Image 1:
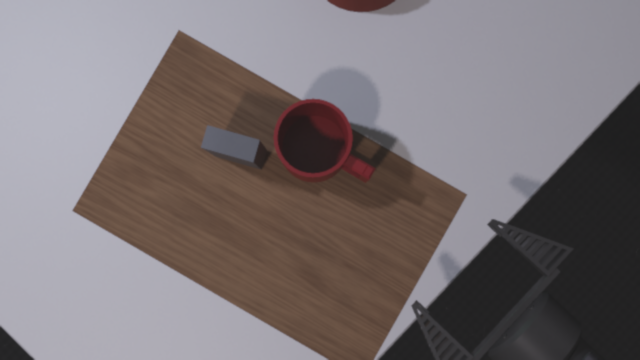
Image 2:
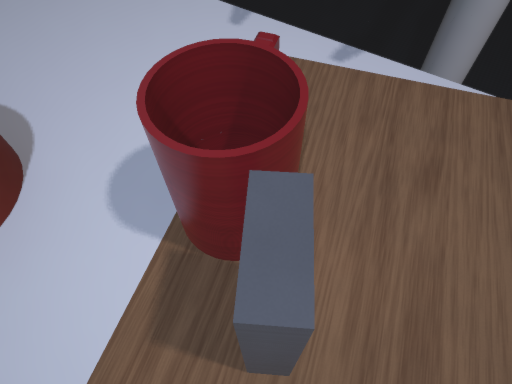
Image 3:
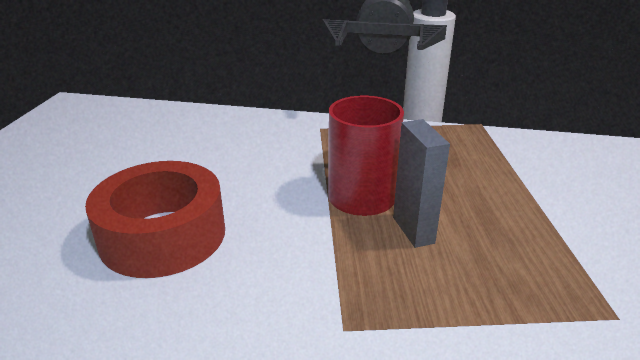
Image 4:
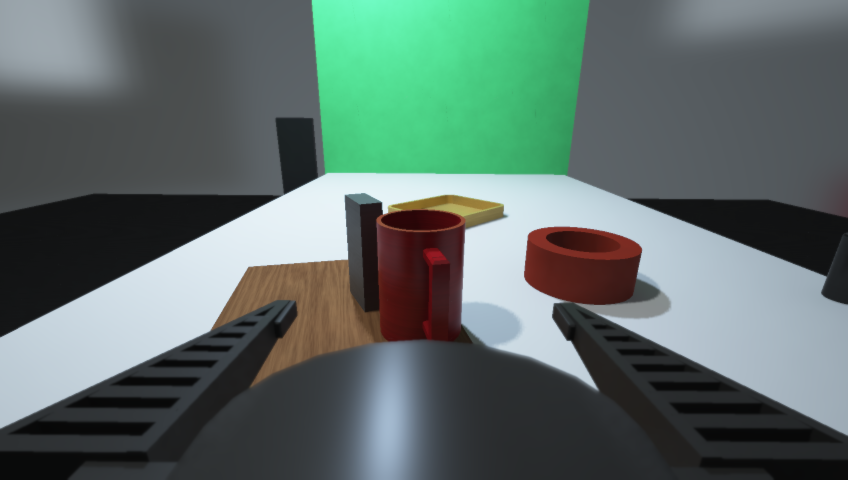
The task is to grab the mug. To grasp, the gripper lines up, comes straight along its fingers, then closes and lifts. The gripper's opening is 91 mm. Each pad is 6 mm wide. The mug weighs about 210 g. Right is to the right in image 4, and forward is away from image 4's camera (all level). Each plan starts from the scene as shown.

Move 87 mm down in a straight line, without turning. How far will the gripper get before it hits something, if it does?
About 70 mm

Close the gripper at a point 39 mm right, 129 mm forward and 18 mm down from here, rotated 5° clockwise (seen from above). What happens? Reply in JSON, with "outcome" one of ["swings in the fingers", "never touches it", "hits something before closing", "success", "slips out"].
{"outcome": "hits something before closing"}

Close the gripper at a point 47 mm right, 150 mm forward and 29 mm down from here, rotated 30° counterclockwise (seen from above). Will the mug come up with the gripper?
No.
